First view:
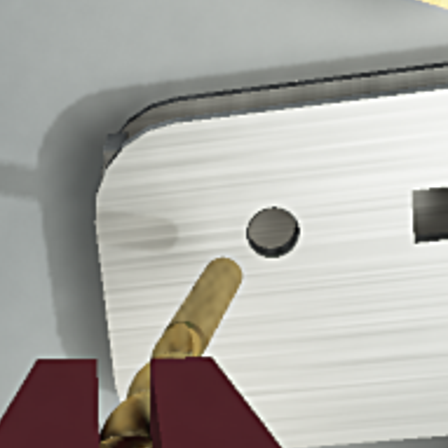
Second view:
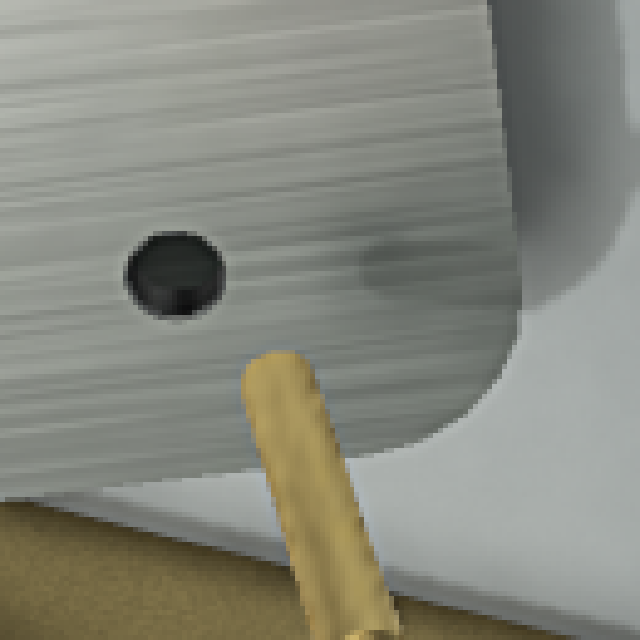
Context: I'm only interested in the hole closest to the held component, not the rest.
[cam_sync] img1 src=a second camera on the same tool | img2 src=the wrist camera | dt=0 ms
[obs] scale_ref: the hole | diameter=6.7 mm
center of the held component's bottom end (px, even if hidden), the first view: x=223, y=275
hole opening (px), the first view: x=272, y=232
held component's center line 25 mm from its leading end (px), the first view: x=192, y=328
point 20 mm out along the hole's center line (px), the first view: x=282, y=272
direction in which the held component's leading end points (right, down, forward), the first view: [0.30, -0.31, 0.90]
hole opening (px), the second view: x=175, y=276
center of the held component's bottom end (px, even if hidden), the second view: x=276, y=379
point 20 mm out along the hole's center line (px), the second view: x=165, y=425
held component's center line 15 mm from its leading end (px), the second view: x=317, y=508
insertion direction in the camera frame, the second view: [-0.06, -0.47, 0.88]
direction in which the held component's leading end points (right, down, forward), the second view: [-0.23, -0.49, 0.84]
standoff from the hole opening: 16.7 mm
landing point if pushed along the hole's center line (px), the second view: x=277, y=258
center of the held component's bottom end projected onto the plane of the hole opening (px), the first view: x=219, y=241
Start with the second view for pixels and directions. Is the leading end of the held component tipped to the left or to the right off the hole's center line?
left
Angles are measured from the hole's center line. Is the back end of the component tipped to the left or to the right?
right
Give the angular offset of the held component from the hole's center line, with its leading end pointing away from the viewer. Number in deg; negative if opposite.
-1.4
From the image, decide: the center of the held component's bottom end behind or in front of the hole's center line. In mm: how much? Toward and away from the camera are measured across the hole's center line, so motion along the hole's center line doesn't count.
1.8 mm in front
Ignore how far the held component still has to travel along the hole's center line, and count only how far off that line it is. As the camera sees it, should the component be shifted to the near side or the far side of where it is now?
the far side
